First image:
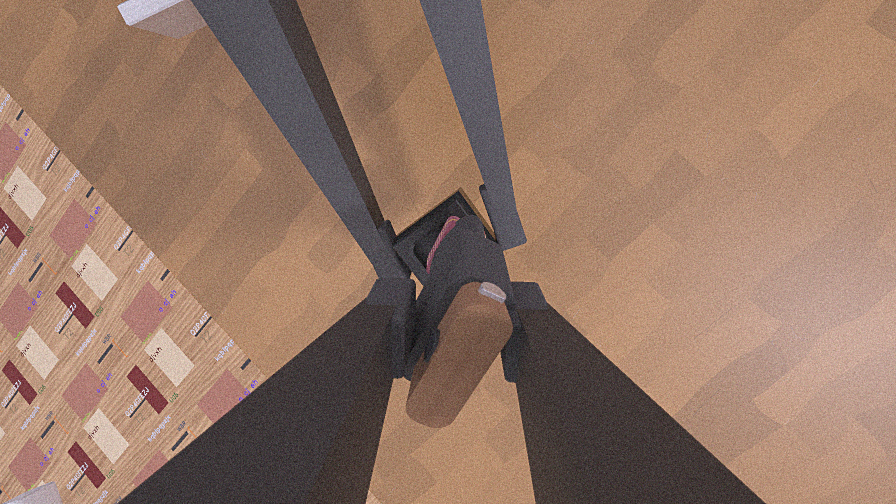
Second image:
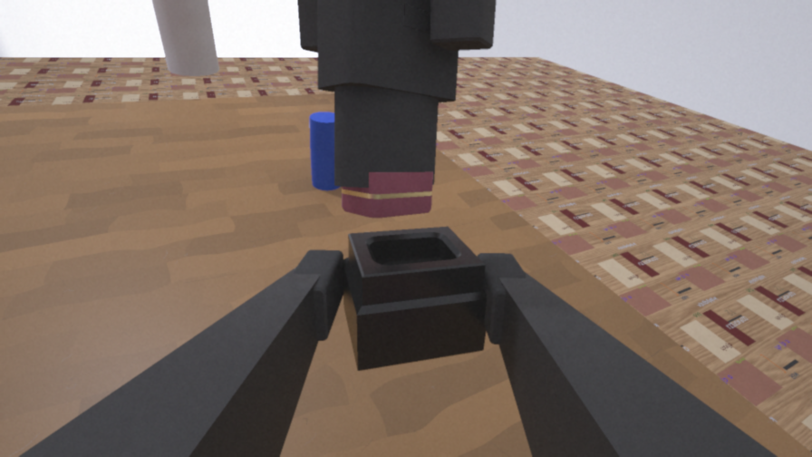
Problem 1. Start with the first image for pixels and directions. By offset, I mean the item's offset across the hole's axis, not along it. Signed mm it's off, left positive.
-5 mm

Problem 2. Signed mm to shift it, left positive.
5 mm

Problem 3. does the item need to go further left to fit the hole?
yes

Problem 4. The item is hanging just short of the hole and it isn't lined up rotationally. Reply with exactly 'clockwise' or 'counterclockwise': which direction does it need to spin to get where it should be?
clockwise

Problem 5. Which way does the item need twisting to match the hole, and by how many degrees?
Clockwise, 26°

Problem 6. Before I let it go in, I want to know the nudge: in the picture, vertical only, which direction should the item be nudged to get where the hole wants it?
Down

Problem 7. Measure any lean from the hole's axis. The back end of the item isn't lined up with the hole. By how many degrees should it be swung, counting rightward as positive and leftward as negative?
-4°

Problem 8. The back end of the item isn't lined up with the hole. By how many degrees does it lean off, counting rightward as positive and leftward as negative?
+4°

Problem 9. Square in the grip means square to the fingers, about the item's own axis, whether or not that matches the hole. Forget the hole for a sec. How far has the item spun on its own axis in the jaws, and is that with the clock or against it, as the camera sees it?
25 degrees with the clock

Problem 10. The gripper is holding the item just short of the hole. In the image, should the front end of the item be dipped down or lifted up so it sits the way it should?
down
